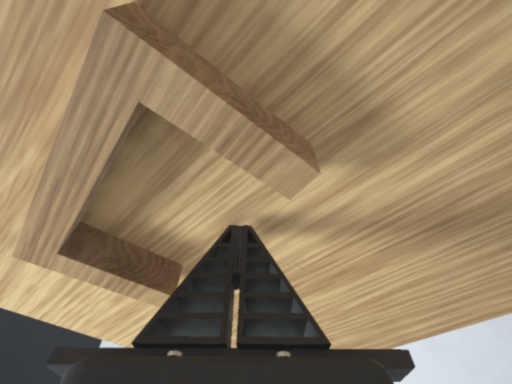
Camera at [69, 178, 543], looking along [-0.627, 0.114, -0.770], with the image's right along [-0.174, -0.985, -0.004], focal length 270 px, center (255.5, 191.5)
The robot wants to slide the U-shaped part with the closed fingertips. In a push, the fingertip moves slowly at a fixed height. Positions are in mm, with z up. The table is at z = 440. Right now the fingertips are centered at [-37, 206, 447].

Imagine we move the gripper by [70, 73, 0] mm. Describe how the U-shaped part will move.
It slides along with almost no turn.

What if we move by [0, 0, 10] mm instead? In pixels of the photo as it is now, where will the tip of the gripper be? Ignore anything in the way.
[239, 249]
